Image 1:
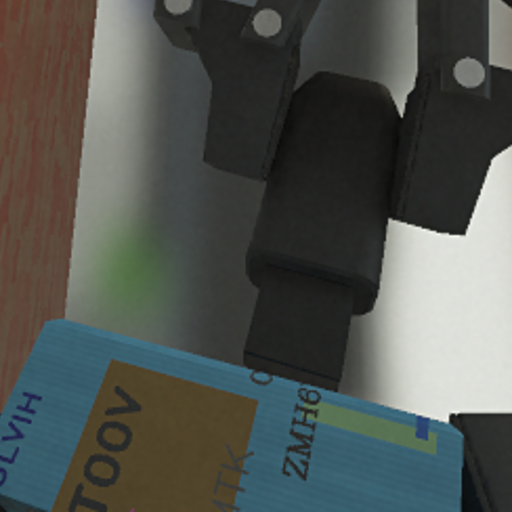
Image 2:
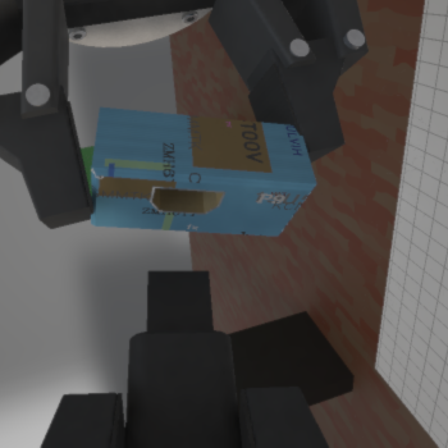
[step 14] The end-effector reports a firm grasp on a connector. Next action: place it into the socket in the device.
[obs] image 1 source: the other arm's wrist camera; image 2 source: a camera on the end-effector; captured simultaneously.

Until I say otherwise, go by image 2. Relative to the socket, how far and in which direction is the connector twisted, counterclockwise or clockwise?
It's twisted 7° counterclockwise.

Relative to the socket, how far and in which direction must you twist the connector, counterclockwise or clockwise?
Twist it 7° clockwise.

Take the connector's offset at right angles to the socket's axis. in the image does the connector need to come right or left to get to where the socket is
right

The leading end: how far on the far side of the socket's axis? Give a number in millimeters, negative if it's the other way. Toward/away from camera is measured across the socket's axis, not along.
+18

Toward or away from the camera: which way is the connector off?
Away from the camera

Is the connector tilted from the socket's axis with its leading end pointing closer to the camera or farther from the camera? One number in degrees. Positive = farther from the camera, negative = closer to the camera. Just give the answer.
+1

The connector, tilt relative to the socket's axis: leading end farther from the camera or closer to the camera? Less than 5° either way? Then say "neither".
neither
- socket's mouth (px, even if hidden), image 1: (272, 398)
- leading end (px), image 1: (289, 377)
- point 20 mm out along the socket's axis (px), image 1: (308, 235)
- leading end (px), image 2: (177, 277)
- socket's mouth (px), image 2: (185, 201)
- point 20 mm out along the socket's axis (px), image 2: (190, 301)
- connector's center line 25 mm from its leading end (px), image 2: (181, 410)
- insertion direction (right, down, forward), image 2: [-0.03, -0.76, 0.65]
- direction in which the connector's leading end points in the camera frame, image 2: [-0.03, -0.76, 0.65]
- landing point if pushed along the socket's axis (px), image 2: (176, 241)
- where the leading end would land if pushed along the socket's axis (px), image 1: (274, 447)

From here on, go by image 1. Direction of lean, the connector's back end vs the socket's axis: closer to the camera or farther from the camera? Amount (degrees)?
closer, 1°

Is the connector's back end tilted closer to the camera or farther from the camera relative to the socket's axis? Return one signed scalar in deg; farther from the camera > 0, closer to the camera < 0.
-1
